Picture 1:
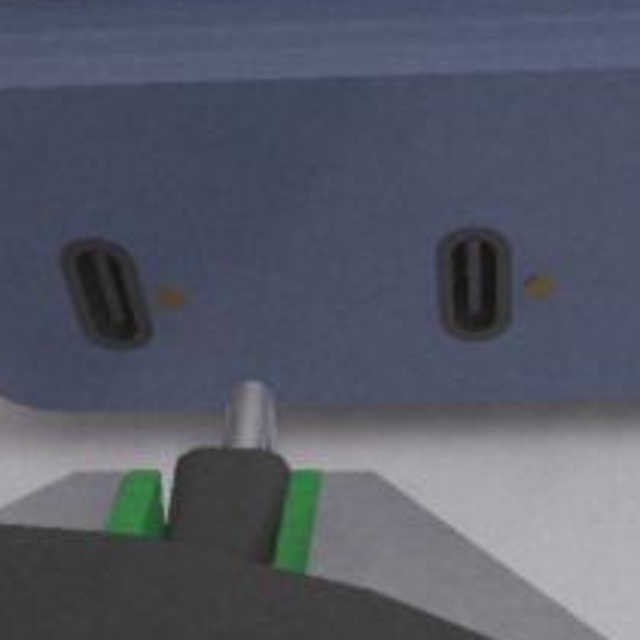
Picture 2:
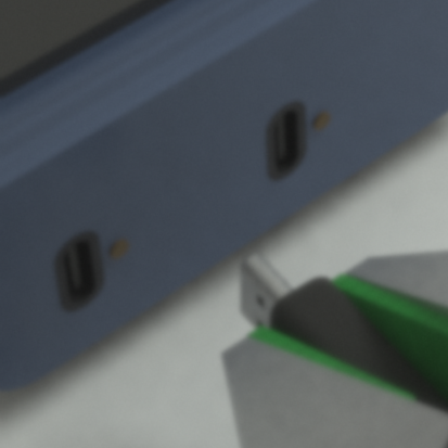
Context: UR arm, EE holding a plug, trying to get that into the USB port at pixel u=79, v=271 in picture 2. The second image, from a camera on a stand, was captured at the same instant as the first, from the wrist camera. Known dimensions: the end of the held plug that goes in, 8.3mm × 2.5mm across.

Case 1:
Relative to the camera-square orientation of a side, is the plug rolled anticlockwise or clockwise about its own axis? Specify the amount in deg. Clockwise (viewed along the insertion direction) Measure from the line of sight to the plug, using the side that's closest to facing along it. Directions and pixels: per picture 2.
clockwise, 24 degrees
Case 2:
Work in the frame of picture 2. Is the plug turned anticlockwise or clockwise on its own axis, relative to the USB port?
clockwise
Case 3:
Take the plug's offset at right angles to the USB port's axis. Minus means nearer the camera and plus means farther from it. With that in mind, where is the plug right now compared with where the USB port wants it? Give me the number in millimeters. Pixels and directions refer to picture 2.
+3.1 mm
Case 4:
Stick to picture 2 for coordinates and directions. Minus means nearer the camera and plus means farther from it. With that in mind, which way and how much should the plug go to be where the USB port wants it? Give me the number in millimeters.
-3.1 mm
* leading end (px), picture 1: (256, 423)
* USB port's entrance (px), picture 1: (107, 296)
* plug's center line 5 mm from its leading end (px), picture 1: (247, 490)
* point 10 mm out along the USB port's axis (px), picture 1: (89, 417)
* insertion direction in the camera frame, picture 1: [0.00, -0.83, 0.56]
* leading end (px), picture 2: (249, 283)
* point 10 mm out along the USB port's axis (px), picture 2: (146, 341)
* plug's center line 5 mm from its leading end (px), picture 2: (283, 318)
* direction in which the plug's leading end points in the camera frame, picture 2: [-0.66, -0.59, 0.47]
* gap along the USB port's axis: 11.4 mm
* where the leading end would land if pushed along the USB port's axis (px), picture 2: (173, 207)
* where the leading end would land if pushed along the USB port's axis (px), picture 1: (266, 284)
